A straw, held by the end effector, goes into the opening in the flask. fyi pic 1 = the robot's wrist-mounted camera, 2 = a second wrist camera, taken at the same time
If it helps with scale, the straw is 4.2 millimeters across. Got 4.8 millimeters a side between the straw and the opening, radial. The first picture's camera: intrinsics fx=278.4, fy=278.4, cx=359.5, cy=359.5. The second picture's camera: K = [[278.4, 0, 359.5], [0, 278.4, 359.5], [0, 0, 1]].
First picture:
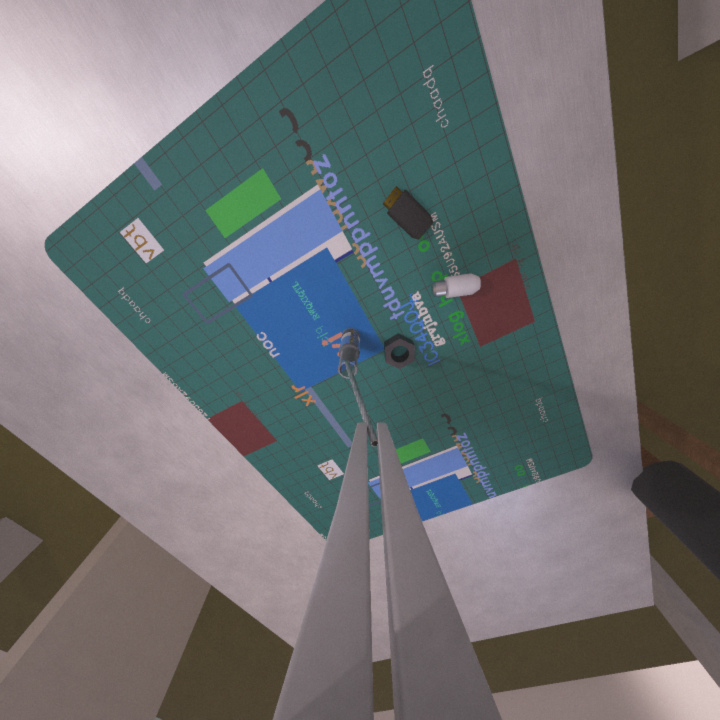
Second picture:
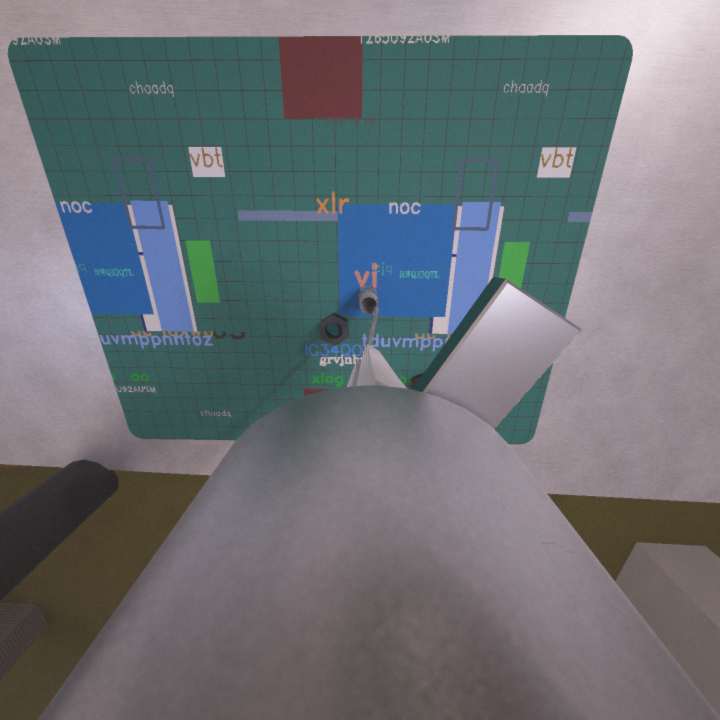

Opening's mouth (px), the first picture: (347, 370)
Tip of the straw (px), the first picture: (347, 362)
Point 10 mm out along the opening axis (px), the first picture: (347, 375)
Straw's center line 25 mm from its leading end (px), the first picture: (351, 376)
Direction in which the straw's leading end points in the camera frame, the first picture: [-0.19, -0.43, 0.88]
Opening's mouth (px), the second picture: (368, 305)
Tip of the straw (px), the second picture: (376, 308)
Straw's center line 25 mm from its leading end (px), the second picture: (374, 319)
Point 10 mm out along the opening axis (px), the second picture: (369, 306)
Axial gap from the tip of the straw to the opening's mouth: 0.6 mm
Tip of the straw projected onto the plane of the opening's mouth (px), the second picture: (376, 308)
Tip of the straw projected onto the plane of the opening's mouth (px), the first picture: (347, 362)

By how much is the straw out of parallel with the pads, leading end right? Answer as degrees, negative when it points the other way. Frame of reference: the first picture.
-12

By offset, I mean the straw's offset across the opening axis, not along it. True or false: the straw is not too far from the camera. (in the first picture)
True

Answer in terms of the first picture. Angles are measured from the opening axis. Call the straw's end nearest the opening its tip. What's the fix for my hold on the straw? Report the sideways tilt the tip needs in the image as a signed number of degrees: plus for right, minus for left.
12°
